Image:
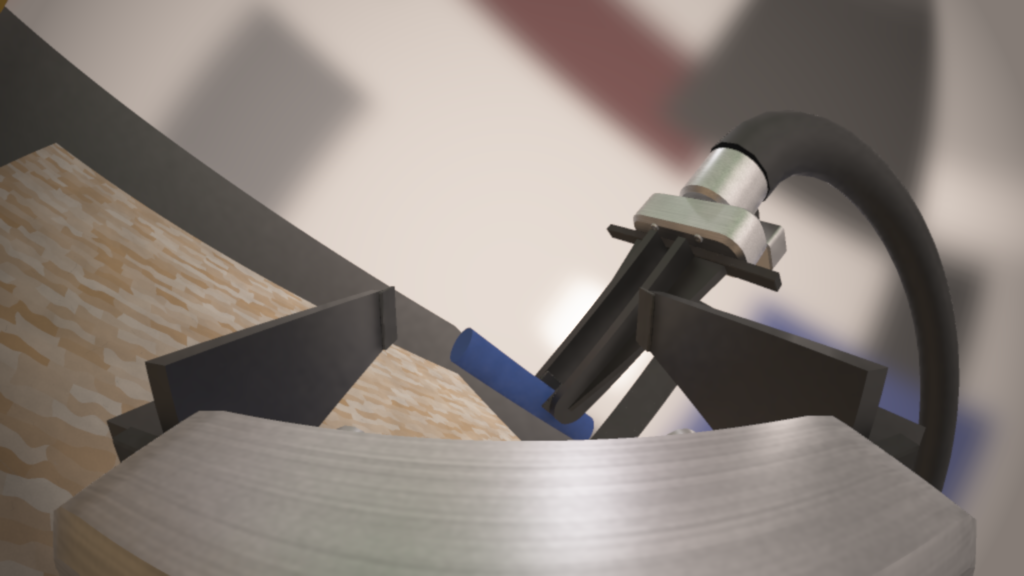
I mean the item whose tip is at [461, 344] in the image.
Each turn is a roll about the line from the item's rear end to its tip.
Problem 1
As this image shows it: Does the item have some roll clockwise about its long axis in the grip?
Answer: no
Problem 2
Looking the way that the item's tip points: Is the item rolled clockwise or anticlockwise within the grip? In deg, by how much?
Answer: clockwise, 30 degrees
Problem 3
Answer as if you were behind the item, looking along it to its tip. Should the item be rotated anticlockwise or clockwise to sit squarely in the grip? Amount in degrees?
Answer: anticlockwise, 30 degrees
